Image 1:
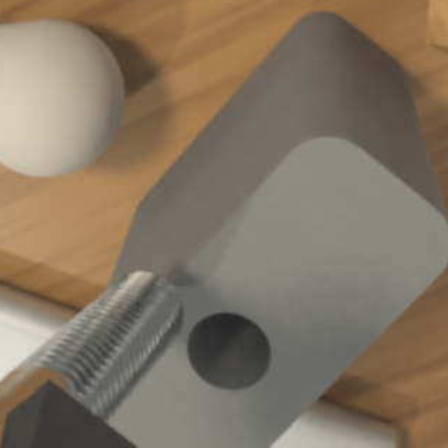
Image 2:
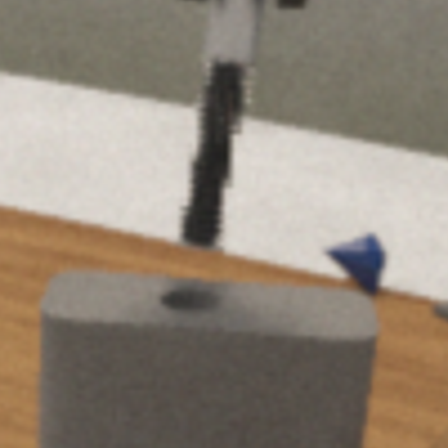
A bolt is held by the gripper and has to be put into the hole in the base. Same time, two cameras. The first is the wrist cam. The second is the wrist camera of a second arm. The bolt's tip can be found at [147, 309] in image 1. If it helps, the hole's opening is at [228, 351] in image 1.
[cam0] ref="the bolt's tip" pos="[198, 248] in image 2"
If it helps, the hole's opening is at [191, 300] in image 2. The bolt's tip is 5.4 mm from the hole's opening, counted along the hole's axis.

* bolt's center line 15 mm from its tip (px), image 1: [107, 349]
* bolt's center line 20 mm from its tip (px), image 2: [216, 140]
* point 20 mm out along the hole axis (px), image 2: [197, 190]
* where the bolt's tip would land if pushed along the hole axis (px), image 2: [196, 275]
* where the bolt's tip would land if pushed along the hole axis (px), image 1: [153, 286]
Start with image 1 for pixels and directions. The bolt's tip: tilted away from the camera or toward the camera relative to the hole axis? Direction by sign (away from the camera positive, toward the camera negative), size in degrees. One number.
12
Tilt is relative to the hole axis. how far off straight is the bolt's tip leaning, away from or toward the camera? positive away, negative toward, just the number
+12°
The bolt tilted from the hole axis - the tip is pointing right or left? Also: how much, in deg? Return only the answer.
11° right
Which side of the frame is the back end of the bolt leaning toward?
Left
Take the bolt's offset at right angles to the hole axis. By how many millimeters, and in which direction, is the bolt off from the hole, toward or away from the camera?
6.4 mm toward the camera
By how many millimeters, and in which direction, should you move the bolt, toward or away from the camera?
6.4 mm away from the camera
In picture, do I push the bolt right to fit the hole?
Yes
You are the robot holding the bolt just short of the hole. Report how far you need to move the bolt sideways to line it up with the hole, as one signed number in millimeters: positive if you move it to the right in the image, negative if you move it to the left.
+11.1 mm
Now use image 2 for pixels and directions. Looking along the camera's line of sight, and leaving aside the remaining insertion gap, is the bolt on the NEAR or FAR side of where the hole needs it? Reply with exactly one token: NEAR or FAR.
FAR
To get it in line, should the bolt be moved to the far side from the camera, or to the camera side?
To the camera side, 12.8 mm.
